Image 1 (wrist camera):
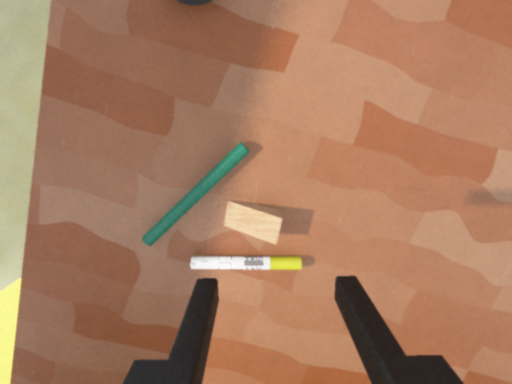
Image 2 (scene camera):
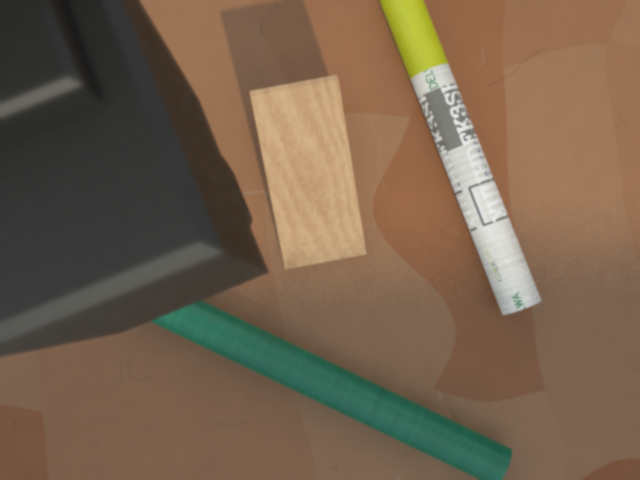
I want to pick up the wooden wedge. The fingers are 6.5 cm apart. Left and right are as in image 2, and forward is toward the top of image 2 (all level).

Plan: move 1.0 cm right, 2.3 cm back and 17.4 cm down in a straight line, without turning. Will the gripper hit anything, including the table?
No
